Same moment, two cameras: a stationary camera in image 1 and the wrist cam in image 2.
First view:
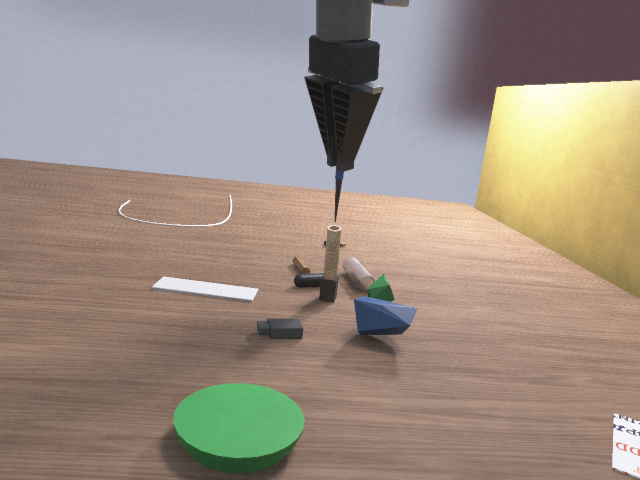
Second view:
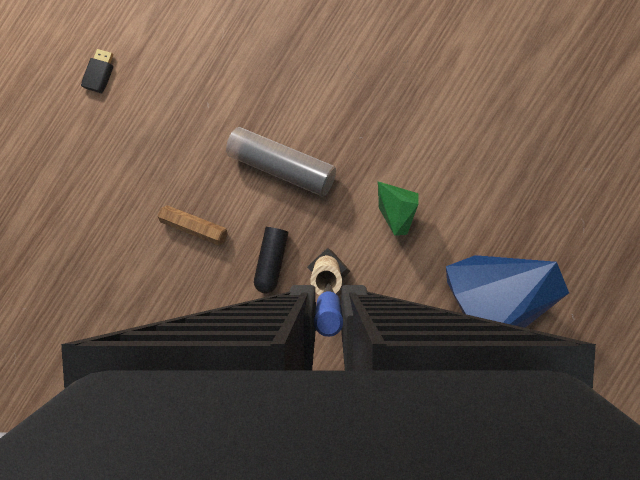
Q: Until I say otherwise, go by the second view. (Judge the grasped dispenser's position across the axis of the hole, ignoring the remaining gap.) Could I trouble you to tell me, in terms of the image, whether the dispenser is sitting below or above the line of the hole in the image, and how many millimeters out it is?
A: Below, 0.9 mm
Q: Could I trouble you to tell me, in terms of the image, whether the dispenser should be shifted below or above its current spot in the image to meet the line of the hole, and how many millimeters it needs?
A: Above, 0.9 mm
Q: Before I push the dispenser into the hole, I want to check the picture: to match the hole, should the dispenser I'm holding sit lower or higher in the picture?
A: higher
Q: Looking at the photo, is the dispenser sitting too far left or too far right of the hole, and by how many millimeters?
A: Too far right, 1.2 mm
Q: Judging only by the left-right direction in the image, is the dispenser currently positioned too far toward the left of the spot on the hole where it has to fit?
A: No
